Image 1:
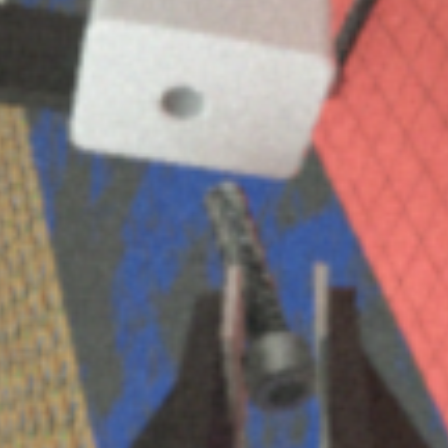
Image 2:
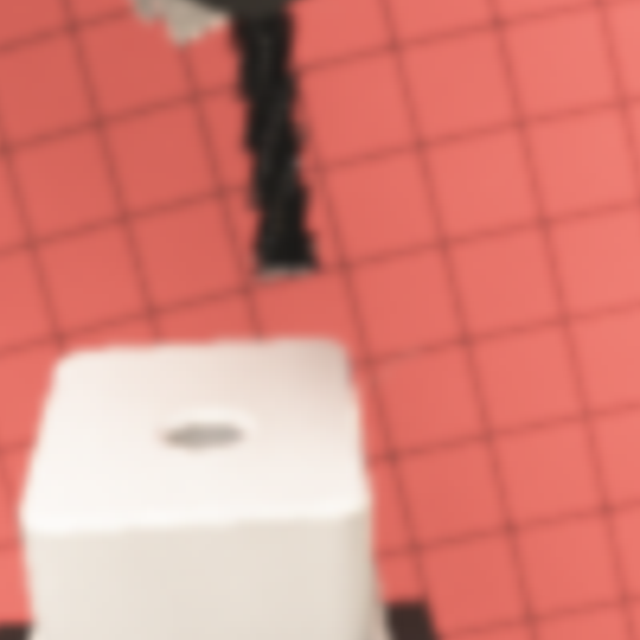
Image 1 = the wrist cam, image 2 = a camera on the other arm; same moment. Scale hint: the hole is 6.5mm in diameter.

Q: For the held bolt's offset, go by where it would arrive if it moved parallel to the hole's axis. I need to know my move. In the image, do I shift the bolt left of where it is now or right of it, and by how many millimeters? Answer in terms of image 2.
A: Left of it, 6.9 mm
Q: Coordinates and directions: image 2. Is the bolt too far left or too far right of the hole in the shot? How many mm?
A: Right, 6.9 mm
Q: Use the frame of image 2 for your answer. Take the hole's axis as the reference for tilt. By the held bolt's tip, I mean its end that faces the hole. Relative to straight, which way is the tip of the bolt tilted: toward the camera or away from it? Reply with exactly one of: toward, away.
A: toward
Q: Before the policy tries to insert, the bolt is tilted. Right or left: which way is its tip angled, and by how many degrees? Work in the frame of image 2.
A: Right, 3 degrees
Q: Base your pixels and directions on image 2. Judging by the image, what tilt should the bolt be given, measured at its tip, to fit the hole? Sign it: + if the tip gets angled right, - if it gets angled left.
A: -3°
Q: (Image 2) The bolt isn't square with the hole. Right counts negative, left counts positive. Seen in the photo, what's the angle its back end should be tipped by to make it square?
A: -3°
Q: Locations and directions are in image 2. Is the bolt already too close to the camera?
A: No
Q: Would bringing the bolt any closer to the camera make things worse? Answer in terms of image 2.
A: No
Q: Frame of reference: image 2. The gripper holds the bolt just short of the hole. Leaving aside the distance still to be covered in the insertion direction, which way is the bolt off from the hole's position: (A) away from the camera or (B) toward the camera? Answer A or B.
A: A
